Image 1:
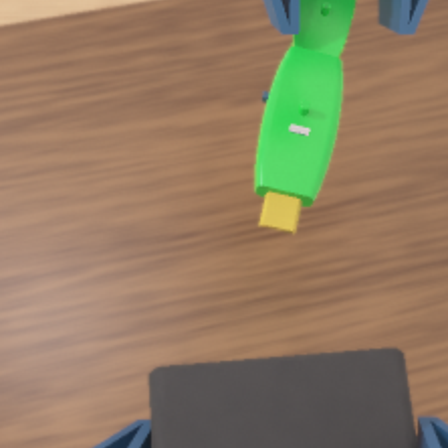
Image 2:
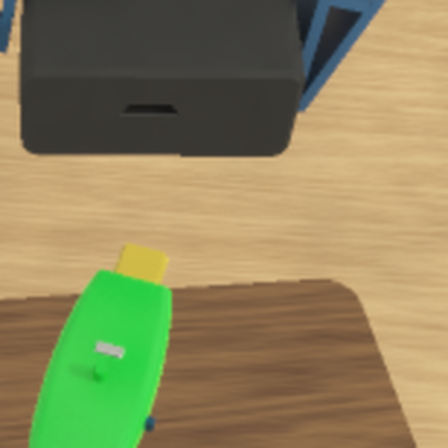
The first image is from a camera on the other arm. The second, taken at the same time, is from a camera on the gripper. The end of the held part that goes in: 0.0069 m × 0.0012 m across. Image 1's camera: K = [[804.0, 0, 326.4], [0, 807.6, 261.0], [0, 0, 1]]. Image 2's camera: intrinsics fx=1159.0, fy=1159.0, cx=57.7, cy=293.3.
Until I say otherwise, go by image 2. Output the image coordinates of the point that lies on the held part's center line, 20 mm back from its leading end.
x=105, y=369

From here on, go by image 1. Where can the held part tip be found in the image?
x=277, y=228

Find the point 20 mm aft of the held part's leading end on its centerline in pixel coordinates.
x=298, y=133

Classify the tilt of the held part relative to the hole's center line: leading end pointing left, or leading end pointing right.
left

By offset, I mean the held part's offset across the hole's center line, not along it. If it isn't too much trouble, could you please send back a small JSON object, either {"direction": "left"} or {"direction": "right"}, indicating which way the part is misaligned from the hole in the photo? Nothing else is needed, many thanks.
{"direction": "right"}

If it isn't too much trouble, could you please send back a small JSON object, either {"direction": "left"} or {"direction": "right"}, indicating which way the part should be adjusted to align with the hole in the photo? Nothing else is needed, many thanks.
{"direction": "left"}

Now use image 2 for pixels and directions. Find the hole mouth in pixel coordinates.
x=150, y=110

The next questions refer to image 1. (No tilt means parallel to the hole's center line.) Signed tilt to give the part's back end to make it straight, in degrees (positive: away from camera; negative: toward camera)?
-3.0°

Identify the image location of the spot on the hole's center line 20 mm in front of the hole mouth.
x=273, y=253

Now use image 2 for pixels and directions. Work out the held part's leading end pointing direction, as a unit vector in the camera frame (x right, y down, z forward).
[0.30, -0.81, 0.50]

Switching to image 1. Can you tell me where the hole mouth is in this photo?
x=284, y=364

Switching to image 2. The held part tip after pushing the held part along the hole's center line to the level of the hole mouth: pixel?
x=140, y=114

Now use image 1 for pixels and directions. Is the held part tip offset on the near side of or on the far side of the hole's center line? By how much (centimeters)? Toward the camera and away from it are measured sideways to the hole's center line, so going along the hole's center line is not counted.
0.11 cm to the far side

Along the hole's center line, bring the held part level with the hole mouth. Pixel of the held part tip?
x=291, y=364

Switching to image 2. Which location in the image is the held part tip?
x=145, y=249

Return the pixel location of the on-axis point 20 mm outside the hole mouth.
x=154, y=216

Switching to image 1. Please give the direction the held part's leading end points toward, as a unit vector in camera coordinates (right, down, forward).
[-0.18, 0.92, -0.35]

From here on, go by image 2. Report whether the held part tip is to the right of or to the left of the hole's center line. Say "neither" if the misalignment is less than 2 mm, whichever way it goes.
neither
